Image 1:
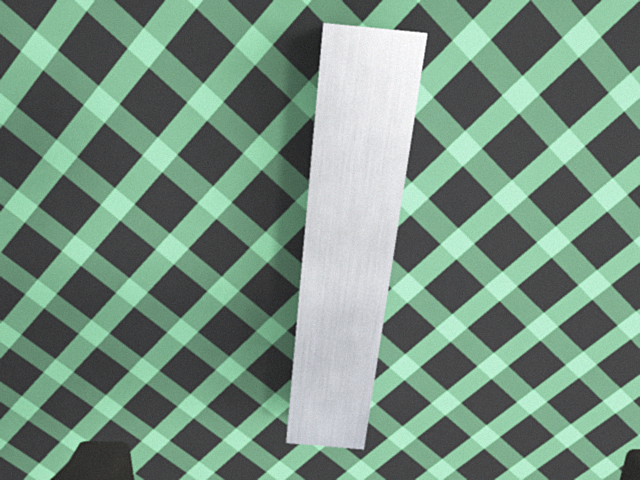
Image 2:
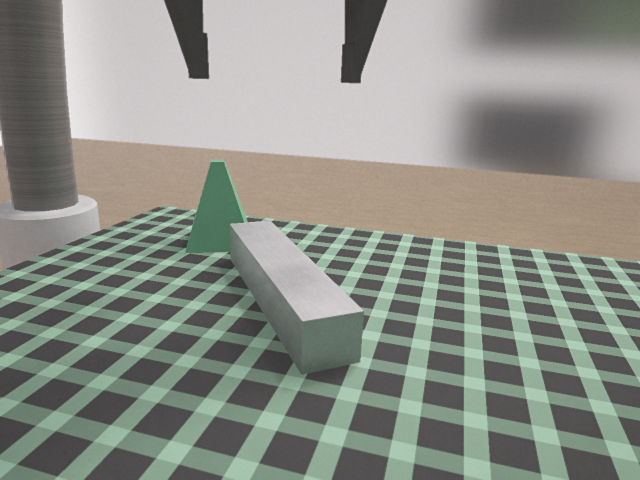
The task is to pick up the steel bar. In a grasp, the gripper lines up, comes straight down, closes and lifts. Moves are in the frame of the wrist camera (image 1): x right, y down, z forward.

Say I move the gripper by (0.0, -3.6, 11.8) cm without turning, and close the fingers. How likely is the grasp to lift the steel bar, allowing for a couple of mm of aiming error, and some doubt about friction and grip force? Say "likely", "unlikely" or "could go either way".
likely
